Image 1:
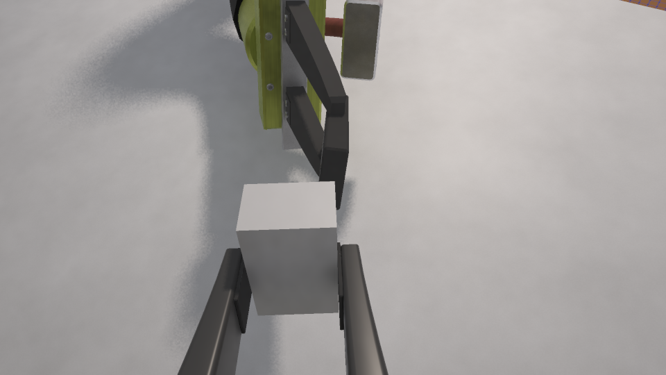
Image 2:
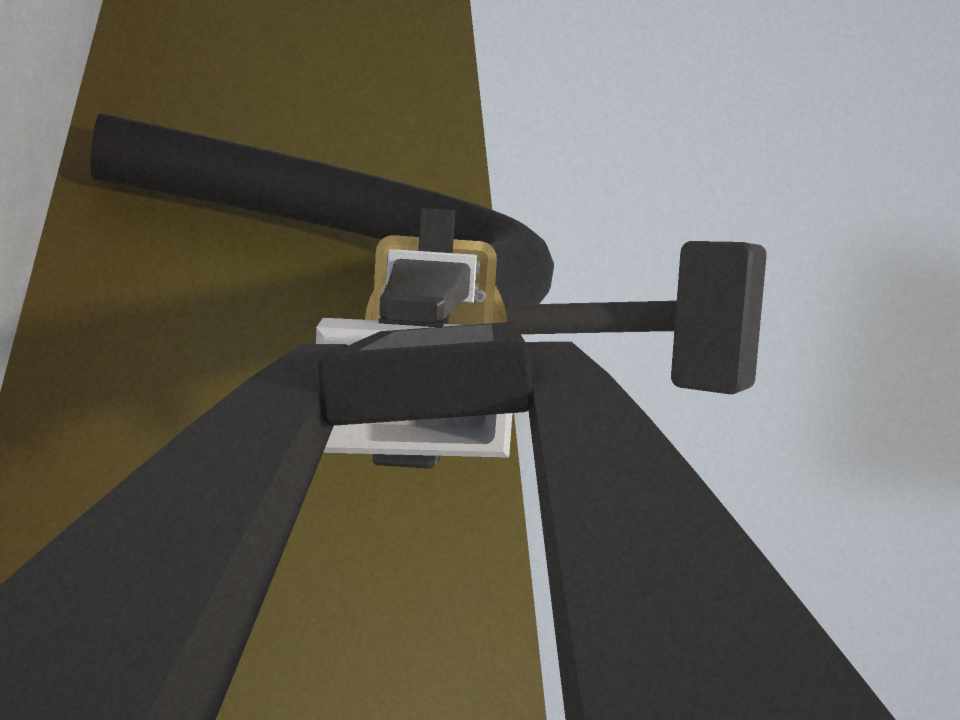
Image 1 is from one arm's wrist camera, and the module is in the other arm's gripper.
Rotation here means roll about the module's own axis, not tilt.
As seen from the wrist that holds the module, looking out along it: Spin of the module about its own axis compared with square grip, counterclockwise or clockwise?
Counterclockwise
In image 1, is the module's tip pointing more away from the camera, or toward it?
Toward
